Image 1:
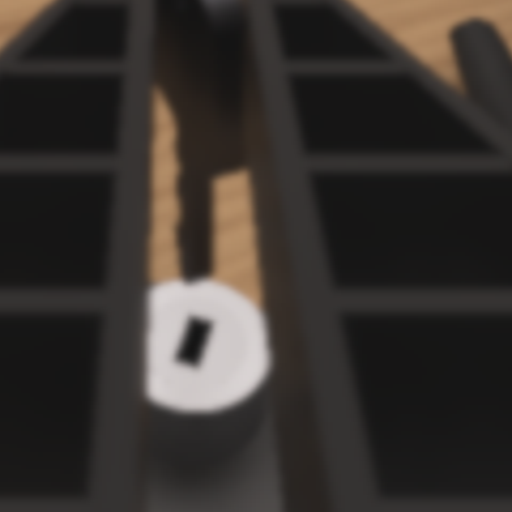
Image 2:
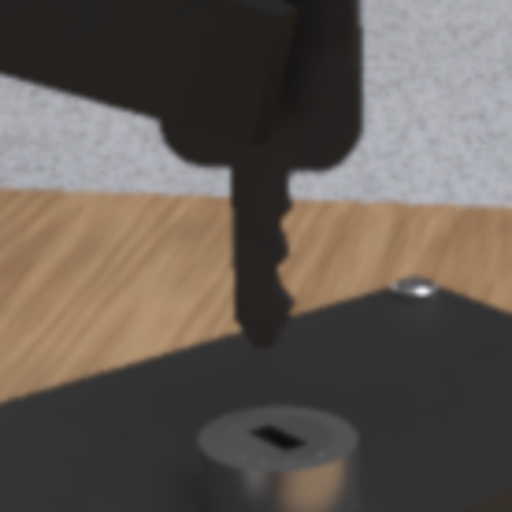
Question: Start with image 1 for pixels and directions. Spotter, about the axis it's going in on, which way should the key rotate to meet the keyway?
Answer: Clockwise
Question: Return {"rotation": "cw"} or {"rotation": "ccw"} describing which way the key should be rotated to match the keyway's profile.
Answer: {"rotation": "cw"}
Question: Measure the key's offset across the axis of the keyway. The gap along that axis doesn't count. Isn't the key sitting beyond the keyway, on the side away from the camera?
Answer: No
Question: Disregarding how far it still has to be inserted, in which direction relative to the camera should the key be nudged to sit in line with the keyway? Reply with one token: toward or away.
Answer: away
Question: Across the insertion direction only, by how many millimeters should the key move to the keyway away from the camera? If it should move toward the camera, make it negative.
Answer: +1.4 mm
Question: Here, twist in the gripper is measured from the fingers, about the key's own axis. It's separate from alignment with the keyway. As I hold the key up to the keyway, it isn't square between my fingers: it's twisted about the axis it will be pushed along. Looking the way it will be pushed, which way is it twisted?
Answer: Counterclockwise
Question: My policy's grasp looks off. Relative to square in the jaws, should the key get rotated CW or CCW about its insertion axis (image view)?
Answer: CW
